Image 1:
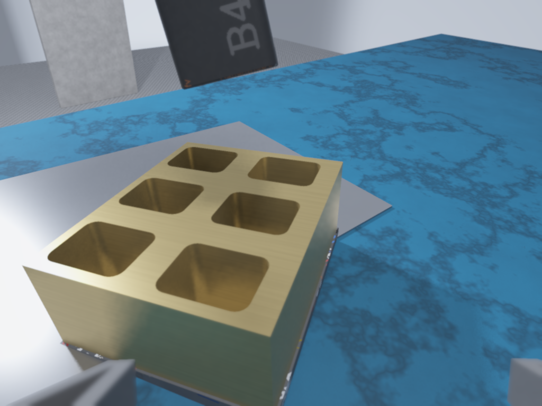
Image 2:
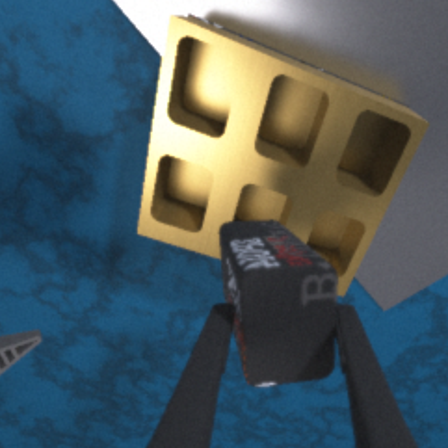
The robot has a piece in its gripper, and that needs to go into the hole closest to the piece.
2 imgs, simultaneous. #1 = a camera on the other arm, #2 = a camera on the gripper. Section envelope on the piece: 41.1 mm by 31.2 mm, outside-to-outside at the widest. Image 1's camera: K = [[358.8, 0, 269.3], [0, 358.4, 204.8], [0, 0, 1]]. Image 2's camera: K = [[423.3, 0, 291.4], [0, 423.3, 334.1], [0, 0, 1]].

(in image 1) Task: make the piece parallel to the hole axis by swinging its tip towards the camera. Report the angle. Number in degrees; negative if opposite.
-13

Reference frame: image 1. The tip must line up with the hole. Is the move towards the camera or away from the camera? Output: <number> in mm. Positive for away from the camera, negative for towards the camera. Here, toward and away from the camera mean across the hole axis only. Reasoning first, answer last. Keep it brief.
Image 1: tip at (233, 77), hole at (256, 211)
Image 2: tip at (252, 262), hole at (259, 221)
Let g be the gap along the axis, d the offset away from image 1's camera, and s the offset to the right in image 1
s ≈ -7.0 mm
In image 1 it looks 60.0 mm out along the axis: 0.83 g + 0.56 d + 0.01 s = 60.0
In image 2 it looks -1.0 mm across the axis (right is positive): 0.97 d + 0.25 s = -1.0
Solving: g = 71.9 mm, d = 0.8 mm
So: -0.8

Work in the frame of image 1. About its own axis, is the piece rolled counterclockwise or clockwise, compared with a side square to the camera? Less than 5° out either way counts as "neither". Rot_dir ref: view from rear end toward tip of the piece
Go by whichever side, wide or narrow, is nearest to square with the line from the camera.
Clockwise

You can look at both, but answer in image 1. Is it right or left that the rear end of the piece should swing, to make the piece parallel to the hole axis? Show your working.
Tip at (233, 77)
20 mm back along its center line: (220, 28)
If it were straight, that would be at (229, 27)
The difference has a component of 9.0 px left
At about 2.4 px/mm, that's 9.0 / 2.4 = 3.8 mm
Its rear end leans asin(3.8 / 20) = 11° that way, so its tip points right
So: Right

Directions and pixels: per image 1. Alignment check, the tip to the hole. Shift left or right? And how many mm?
7.0 mm right

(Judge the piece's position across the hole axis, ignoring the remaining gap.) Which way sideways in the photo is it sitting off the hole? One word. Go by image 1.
left

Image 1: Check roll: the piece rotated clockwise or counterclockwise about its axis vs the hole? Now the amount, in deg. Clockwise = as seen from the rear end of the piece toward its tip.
19° counterclockwise

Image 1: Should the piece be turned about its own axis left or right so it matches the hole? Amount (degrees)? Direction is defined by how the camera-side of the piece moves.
19° left
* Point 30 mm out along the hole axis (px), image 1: (253, 162)
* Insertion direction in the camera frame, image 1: [0.03, 0.84, 0.55]
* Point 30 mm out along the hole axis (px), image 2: (257, 240)
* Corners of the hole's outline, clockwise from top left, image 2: (243, 180), (295, 198), (273, 258), (226, 243)
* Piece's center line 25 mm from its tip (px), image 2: (260, 275)
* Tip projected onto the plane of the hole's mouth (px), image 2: (259, 211)
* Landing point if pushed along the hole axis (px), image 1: (243, 211)

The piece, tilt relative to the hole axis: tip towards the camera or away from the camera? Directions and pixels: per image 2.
Away

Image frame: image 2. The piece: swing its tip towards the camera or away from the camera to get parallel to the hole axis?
Towards

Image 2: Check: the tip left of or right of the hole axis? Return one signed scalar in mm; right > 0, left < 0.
-1.0

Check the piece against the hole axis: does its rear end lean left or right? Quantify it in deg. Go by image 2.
10° right

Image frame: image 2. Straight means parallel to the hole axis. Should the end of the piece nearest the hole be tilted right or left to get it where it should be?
right
